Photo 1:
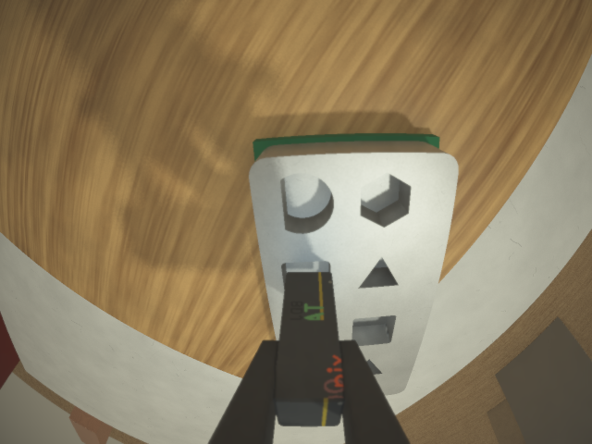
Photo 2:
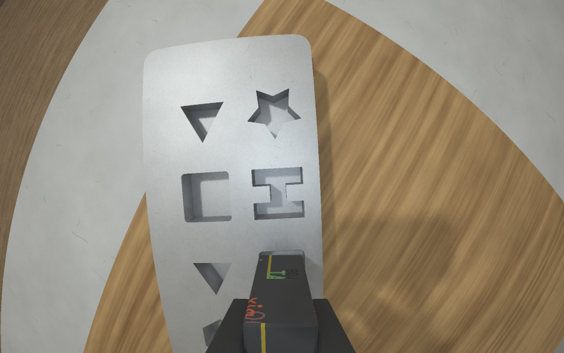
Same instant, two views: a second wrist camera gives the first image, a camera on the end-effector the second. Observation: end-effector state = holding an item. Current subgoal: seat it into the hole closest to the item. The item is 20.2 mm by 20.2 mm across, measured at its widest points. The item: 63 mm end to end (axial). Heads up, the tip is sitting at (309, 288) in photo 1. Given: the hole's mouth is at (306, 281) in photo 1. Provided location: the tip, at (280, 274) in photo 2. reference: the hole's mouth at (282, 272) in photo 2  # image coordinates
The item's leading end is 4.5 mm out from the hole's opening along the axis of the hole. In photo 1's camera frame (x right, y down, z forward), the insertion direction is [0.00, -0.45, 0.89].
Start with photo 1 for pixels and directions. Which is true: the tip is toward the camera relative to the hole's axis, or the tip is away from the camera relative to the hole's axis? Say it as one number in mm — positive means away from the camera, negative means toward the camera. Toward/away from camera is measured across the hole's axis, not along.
0.6

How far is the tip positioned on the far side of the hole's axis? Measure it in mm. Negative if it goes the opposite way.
0.6

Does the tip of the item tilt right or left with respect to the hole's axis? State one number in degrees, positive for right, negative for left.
0

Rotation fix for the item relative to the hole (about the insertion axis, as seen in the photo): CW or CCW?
CCW

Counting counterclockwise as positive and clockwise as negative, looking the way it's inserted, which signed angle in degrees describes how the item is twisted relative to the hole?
-3°
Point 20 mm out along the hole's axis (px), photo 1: (306, 310)
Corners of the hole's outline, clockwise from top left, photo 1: (280, 262), (330, 260), (330, 298), (285, 300)
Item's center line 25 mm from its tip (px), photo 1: (309, 328)
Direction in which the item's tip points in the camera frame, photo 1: [0.00, -0.45, 0.89]
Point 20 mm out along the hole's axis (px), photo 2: (282, 288)
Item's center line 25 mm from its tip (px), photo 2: (280, 297)
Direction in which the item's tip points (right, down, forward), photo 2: [0.00, -0.06, 1.00]
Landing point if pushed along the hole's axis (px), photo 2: (280, 271)
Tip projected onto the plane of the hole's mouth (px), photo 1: (309, 282)

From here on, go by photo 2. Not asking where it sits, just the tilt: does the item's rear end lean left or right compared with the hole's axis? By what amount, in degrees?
0°
